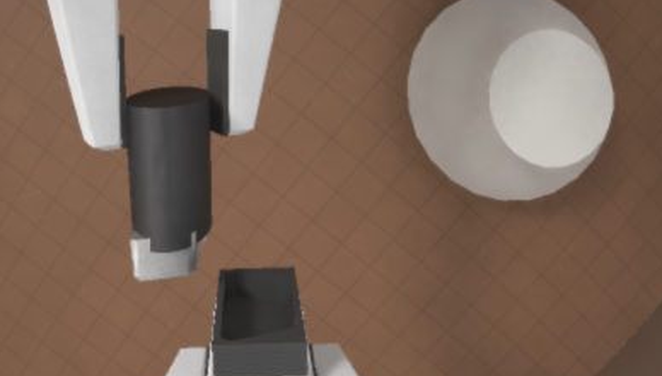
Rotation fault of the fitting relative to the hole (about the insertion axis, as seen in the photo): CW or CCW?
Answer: CW
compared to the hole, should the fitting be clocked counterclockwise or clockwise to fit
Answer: counterclockwise
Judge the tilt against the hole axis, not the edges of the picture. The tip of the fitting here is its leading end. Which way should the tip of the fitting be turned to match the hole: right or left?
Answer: Right
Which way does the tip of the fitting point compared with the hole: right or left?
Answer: Left
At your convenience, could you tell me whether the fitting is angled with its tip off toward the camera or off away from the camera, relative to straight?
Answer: Away
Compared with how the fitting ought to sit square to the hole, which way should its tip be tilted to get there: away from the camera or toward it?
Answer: Toward it
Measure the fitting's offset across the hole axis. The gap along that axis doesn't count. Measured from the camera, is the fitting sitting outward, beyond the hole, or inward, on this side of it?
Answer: Outward
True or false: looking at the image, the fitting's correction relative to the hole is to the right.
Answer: True
